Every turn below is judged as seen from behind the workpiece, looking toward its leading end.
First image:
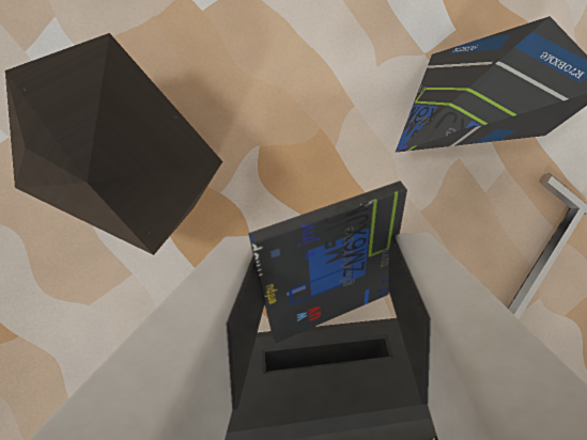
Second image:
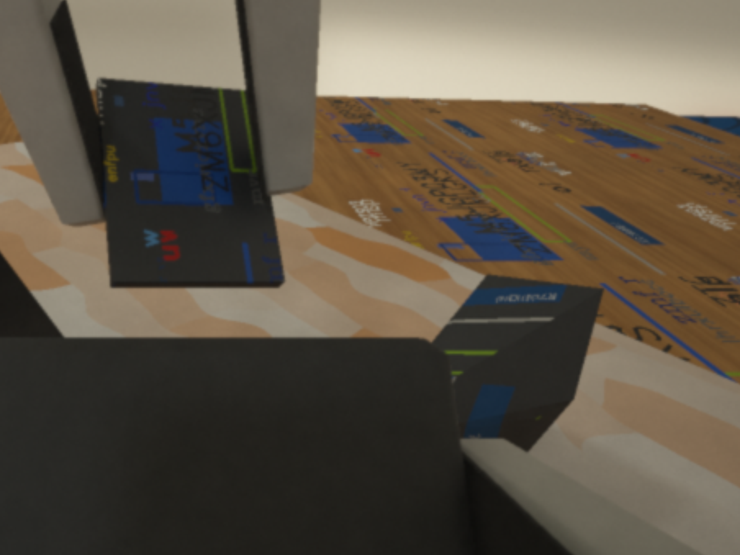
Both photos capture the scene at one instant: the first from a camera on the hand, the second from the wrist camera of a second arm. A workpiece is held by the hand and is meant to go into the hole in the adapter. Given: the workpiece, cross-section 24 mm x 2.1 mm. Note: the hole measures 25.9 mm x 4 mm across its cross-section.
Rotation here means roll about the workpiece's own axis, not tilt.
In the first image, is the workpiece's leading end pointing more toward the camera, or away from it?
away

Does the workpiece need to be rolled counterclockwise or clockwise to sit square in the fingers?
clockwise

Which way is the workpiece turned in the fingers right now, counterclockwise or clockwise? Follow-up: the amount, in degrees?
counterclockwise, 23°
